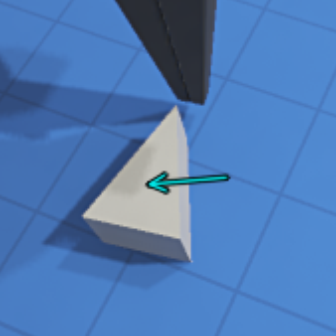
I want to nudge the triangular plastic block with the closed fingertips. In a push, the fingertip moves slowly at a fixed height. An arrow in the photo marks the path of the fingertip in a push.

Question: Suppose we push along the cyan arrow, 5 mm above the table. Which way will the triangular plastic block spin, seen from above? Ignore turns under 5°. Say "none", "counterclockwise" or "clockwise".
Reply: counterclockwise
